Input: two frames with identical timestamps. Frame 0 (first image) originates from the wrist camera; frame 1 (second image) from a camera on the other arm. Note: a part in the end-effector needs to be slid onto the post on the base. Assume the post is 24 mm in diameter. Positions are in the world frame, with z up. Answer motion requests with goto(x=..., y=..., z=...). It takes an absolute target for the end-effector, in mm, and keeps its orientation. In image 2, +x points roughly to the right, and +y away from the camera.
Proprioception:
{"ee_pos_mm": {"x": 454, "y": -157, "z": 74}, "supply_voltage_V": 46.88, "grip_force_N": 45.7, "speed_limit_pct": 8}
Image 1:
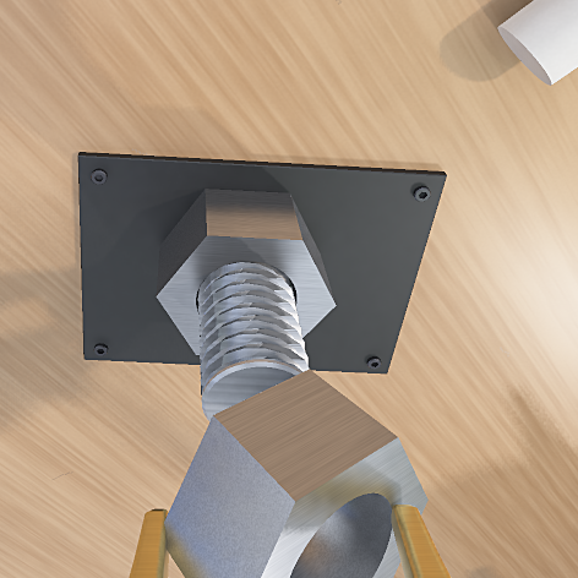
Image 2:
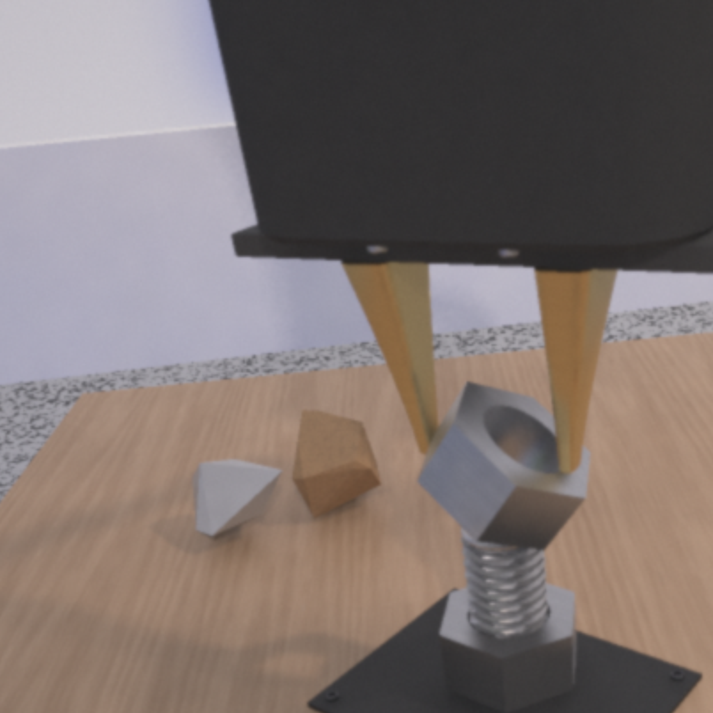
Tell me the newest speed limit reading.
8%
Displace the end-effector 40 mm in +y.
goto(x=454, y=-117, z=74)
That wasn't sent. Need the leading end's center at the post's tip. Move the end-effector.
goto(x=457, y=-153, z=62)
